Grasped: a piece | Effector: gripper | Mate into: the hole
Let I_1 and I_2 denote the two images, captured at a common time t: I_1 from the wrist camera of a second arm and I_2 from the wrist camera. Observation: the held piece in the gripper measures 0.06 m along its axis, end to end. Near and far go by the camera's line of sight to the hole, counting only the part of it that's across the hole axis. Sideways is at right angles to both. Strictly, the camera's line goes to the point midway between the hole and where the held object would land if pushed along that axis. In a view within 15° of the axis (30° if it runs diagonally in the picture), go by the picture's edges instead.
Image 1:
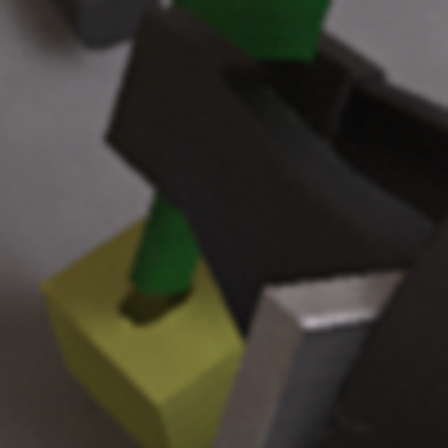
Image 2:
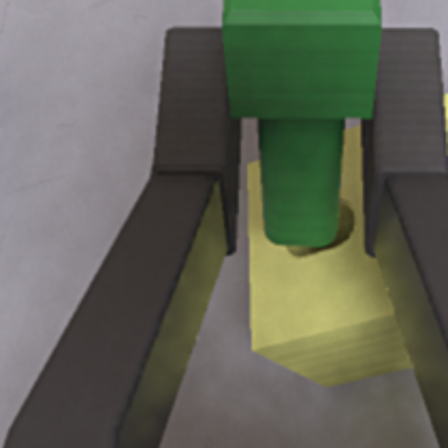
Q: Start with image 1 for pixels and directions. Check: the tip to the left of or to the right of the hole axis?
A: Right
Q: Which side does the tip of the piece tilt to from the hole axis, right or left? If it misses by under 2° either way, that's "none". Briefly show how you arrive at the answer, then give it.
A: Tip at (159, 282)
30 mm back along its center line: (213, 111)
If it were straight, that would be at (126, 141)
The difference has a component of 93.6 px right
At about 6.84 px/mm, that's 93.6 / 6.84 = 13.7 mm
Its back end leans asin(13.7 / 30) = 27° that way, so its tip points left
So: Left
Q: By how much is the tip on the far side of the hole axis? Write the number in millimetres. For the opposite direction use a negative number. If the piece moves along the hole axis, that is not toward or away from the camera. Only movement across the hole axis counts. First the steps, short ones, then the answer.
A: Image 1: tip at (159, 282), hole at (156, 296)
Image 2: tip at (300, 228), hole at (317, 228)
Let g be the gap along the axis, d the offset away from image 1's camera, and s the offset to the right in image 1
s ≈ 1.0 mm
In image 1 it looks 2.1 mm out along the axis: 0.67 g + 0.74 d = 2.1
In image 2 it looks 1.5 mm across the axis (down is positive): -0.94 d - 0.34 s = 1.5
Solving: g = 5.3 mm, d = -2.0 mm
So: -2.0
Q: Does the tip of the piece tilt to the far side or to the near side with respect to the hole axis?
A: Near side
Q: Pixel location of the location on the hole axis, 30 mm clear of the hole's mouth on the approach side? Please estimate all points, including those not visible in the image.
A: (124, 161)
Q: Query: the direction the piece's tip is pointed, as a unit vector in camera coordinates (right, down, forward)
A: [-0.37, 0.88, 0.28]
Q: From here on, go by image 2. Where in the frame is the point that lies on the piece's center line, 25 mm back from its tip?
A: (301, 141)
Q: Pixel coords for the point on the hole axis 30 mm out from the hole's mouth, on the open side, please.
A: (207, 148)
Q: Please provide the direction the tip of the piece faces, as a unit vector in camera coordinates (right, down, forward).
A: [0.01, 0.53, 0.85]
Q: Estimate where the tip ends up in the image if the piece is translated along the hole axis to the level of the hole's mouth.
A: (318, 241)
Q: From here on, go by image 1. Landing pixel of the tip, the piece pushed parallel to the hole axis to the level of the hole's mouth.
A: (165, 304)
